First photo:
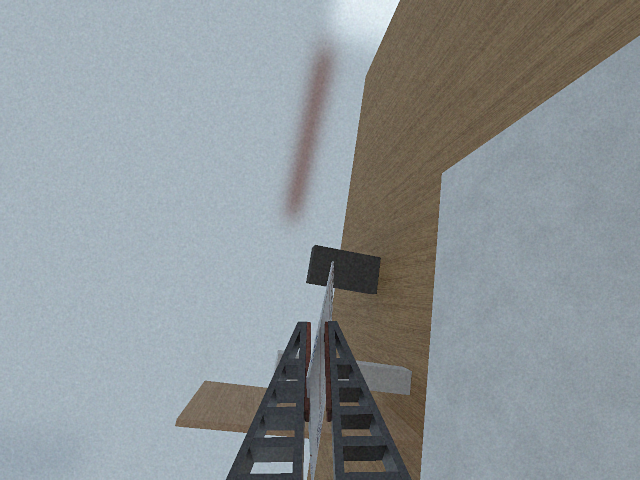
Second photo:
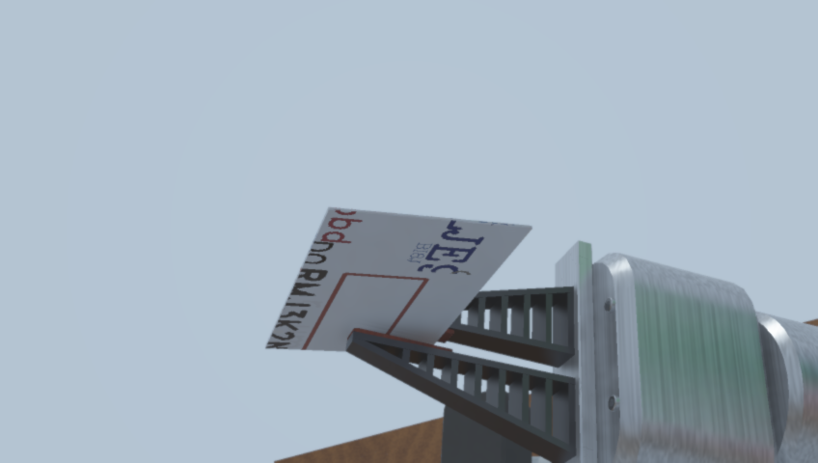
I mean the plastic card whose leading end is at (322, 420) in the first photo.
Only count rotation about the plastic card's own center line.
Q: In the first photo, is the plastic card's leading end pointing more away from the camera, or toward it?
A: Away
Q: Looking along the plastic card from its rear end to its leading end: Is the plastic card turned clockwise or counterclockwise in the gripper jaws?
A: Clockwise
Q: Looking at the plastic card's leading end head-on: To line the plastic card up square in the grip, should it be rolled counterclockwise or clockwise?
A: Clockwise
